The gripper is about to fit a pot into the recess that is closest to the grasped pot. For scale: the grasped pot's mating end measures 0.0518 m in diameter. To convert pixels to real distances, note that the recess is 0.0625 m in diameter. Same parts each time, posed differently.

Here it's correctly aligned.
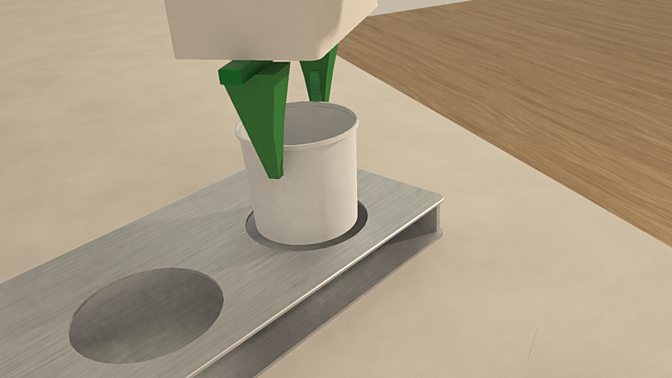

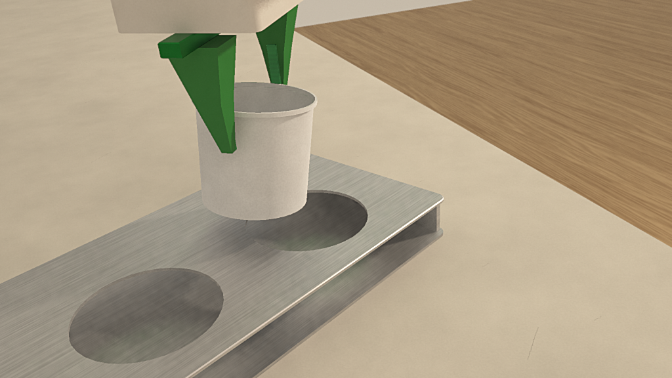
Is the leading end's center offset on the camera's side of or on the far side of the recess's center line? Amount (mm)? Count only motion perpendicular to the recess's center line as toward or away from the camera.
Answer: 4 mm to the far side
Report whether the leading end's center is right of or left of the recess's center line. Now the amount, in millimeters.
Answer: 25 mm left

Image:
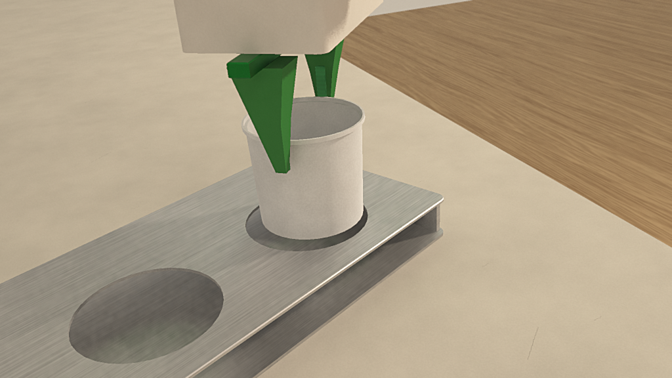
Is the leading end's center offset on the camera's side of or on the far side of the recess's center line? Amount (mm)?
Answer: 1 mm to the far side
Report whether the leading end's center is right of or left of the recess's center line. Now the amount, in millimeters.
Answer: 3 mm right

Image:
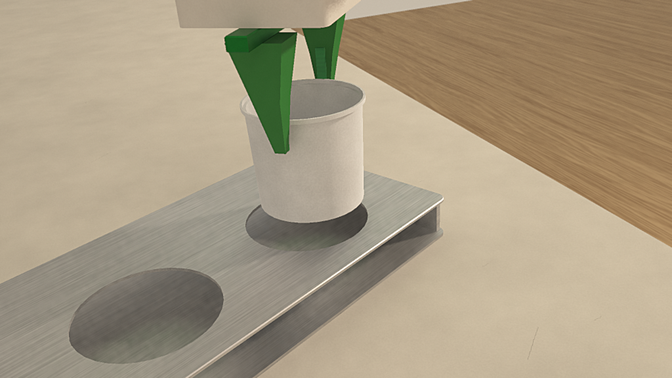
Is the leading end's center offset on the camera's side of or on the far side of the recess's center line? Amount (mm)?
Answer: 1 mm to the far side
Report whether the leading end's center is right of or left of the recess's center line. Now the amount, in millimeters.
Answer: 4 mm right

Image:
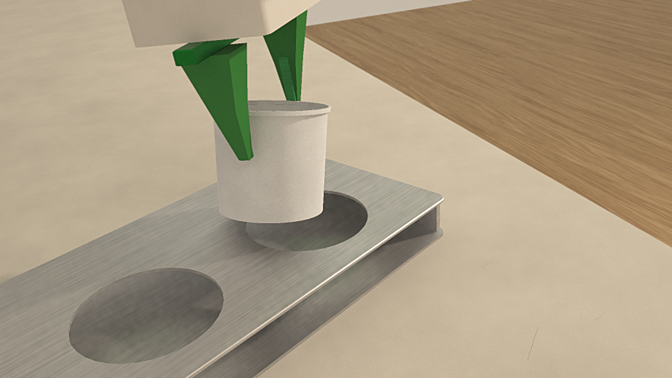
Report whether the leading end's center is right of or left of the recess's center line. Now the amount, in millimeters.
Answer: 17 mm left

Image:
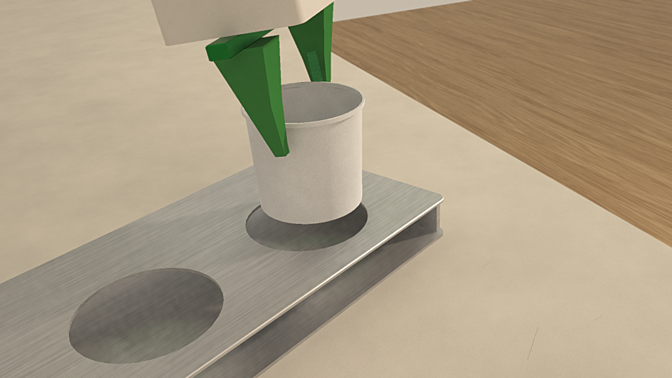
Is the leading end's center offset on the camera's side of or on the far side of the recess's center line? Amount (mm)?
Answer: 5 mm to the far side
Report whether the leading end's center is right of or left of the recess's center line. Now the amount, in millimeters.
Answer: 3 mm right

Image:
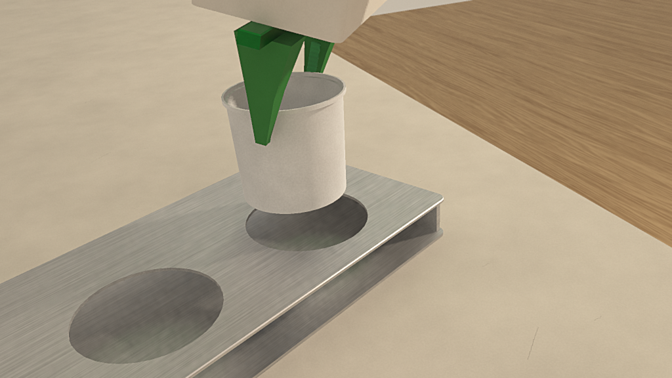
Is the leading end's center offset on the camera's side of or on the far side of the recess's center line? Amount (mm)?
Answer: 6 mm to the far side
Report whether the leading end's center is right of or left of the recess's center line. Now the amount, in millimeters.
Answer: 4 mm left

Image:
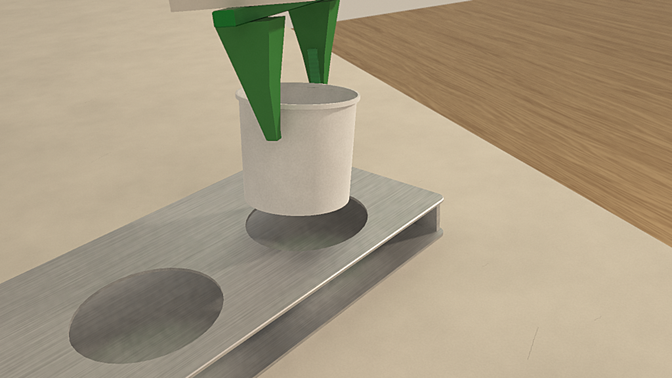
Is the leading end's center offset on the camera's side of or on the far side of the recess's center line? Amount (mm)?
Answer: 2 mm to the camera's side
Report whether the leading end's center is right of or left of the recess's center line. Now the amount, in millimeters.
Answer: 4 mm left
